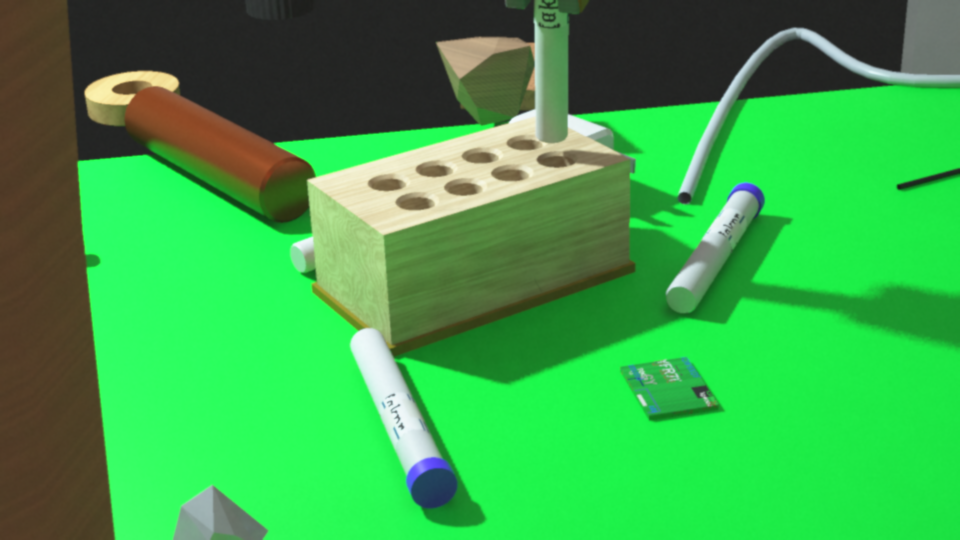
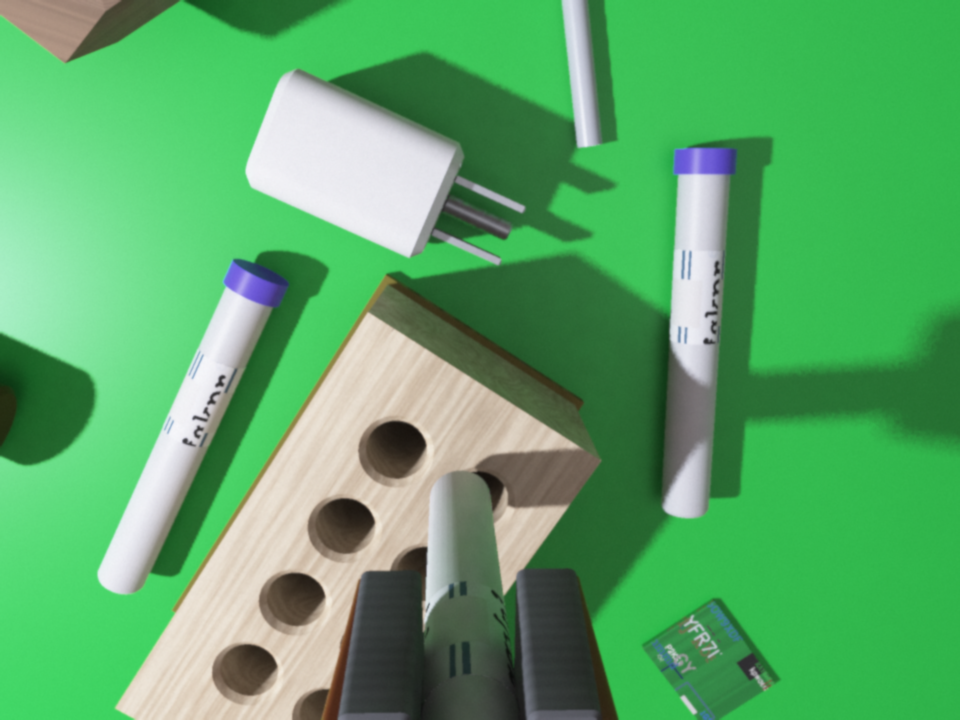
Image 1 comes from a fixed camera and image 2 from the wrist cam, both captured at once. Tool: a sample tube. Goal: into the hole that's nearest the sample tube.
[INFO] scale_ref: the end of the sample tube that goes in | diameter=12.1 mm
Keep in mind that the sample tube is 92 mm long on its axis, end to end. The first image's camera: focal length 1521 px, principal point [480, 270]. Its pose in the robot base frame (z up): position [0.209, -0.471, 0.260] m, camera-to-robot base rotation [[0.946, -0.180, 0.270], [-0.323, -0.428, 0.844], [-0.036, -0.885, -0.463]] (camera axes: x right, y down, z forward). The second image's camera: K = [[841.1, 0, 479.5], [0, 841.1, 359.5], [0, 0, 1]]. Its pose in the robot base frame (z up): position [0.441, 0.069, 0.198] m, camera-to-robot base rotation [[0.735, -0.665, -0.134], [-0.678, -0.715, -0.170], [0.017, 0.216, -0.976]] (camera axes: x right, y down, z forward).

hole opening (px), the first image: [557, 159]
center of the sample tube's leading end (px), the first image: [551, 137]
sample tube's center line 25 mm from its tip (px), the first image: [551, 75]
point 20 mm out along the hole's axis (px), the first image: [556, 109]
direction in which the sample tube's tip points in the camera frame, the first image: [0.02, 0.87, 0.49]
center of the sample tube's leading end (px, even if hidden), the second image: [460, 496]
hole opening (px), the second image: [478, 502]
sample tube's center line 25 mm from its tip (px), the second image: [462, 554]
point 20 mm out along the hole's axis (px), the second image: [479, 543]
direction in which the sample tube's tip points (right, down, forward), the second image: [-0.04, -0.24, 0.97]
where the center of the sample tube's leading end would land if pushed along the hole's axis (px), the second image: [460, 484]
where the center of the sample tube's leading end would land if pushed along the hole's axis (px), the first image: [551, 154]
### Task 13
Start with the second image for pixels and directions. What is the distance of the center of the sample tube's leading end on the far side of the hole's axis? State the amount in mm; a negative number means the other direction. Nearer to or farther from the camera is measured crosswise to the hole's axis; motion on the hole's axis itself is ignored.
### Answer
-4.0
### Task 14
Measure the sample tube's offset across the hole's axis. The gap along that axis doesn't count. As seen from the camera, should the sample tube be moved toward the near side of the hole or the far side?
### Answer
far
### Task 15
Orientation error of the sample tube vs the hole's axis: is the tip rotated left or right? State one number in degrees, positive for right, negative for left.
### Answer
-1.4
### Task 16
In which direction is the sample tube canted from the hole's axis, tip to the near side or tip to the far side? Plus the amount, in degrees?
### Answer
1.5 degrees to the near side
